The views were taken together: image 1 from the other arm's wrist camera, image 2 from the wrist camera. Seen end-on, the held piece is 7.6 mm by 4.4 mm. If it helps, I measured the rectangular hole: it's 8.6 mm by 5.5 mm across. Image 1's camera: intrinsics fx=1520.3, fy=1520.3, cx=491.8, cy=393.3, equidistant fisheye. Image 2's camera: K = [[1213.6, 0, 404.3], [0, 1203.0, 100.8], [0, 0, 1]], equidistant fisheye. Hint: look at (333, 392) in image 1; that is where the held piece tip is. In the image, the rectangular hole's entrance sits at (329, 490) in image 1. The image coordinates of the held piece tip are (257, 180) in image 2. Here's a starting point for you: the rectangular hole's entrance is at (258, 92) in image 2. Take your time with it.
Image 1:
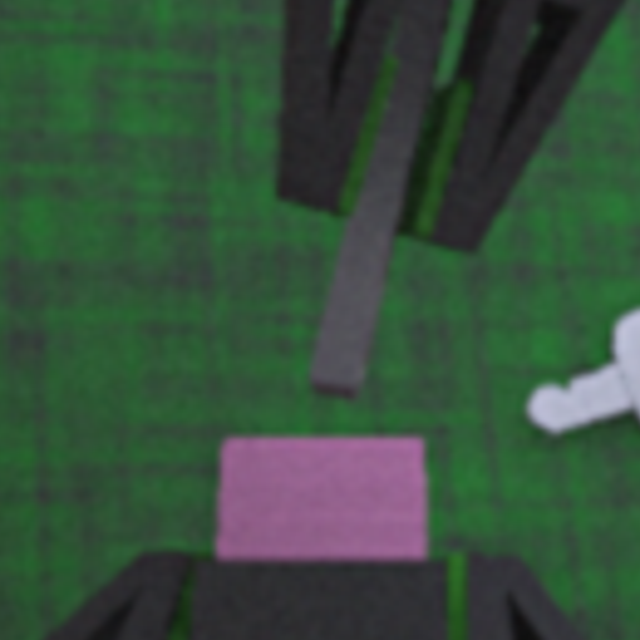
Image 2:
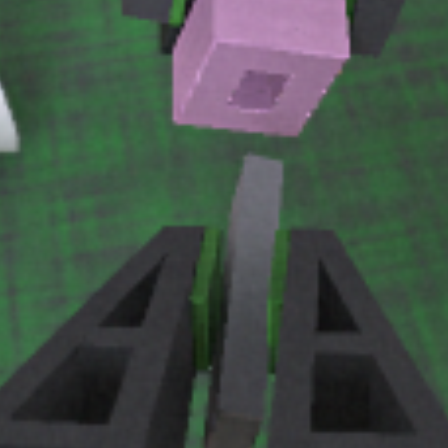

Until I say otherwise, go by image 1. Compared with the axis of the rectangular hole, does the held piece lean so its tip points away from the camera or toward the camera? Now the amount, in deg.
22.9 degrees away
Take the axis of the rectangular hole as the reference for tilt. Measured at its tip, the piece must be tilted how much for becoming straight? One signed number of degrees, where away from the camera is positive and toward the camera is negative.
-22.9°
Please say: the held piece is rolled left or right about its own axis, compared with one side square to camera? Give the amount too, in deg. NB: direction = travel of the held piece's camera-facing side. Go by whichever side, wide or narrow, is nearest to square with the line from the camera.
Hard to tell from this view: somewhere between 26.0 degrees left and 2.0 degrees right. I'd look again from closer, or from another side.
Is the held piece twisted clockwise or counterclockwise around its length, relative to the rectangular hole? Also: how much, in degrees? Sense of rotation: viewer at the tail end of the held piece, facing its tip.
3.1 degrees counterclockwise
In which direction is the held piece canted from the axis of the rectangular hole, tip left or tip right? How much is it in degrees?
11.9 degrees left
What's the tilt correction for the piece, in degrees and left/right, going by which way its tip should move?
11.9° right
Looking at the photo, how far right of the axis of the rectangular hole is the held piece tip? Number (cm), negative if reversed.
0.02
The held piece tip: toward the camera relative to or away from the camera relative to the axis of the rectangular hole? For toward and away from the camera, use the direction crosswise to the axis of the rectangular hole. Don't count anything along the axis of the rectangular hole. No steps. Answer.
away
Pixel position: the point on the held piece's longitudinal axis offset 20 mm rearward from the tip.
(382, 188)
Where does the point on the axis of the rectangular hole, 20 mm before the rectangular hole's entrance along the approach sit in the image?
(333, 300)
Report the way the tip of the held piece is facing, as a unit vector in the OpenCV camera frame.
[-0.21, 0.97, -0.15]
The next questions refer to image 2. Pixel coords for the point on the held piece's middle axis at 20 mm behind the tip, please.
(245, 294)
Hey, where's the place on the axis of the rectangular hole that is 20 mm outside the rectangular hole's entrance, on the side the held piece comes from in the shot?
(267, 240)
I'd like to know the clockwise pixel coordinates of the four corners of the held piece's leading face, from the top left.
(247, 151), (283, 160), (268, 208), (232, 200)
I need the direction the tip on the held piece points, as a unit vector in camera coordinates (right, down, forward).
[-0.03, -0.55, 0.83]
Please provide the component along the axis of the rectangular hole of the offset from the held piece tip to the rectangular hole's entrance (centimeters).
1.12
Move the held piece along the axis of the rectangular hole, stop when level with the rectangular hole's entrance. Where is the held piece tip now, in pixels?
(253, 100)
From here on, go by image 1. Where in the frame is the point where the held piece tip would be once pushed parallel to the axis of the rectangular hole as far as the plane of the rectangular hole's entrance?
(331, 500)
